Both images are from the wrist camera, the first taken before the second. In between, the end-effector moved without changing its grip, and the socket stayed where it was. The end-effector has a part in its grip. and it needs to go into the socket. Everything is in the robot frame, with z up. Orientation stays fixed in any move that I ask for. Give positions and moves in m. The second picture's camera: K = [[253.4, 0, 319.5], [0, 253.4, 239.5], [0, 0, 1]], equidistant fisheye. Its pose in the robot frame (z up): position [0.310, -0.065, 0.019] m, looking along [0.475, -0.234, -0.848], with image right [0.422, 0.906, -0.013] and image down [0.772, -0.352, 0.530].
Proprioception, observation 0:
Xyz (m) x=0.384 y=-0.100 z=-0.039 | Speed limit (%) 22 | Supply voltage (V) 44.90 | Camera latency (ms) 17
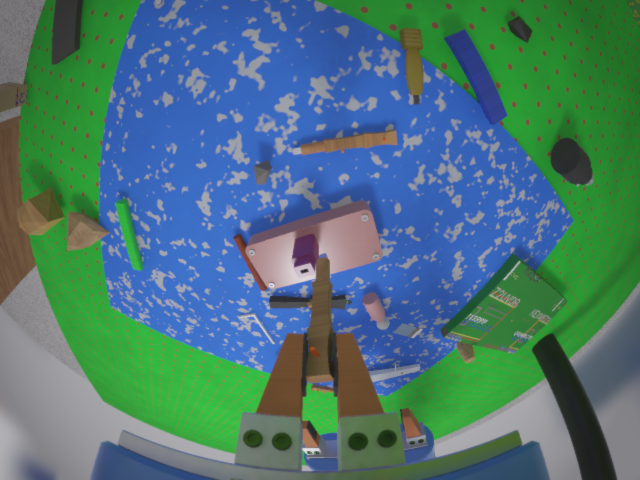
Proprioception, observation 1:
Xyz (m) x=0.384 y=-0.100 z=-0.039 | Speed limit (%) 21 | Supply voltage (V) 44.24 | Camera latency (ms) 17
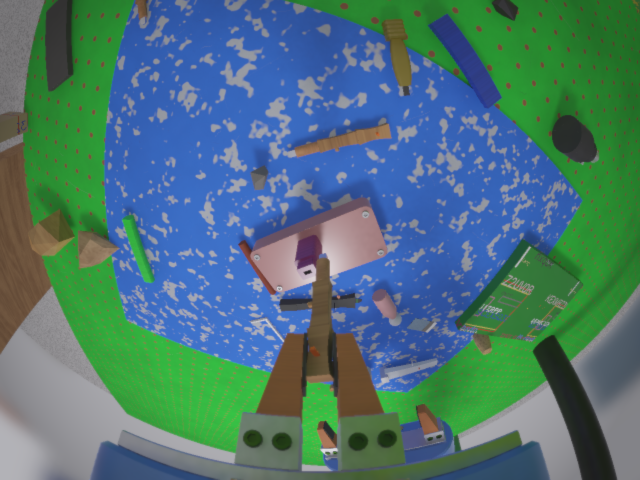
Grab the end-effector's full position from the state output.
x=0.384 y=-0.100 z=-0.039
